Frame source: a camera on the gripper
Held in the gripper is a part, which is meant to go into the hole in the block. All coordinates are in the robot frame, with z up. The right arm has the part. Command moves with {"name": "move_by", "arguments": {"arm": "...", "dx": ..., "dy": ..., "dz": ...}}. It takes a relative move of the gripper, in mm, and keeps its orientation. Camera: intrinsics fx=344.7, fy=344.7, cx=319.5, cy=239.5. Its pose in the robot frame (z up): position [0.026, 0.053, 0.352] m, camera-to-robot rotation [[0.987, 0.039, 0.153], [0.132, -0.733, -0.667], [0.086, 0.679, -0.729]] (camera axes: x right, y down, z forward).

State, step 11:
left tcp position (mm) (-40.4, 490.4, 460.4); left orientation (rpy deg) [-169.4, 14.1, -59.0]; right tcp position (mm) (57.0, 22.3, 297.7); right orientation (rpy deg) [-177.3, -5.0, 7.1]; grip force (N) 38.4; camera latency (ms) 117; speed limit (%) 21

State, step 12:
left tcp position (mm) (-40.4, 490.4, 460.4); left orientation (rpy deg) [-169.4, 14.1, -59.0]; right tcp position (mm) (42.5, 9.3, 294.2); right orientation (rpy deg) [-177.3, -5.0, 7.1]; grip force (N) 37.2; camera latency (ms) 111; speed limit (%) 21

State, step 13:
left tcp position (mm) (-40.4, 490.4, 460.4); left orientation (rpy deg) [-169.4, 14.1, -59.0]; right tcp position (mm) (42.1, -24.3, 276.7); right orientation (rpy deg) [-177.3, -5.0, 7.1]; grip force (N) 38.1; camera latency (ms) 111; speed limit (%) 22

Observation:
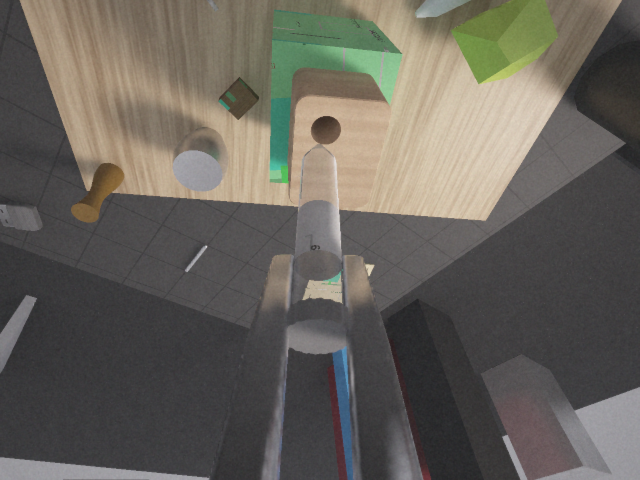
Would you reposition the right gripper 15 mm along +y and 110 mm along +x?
{"name": "move_by", "arguments": {"arm": "right", "dx": 110.0, "dy": 15.0, "dz": 0.0}}

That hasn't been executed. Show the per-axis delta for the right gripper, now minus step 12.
(-0.4, -33.6, -17.5)
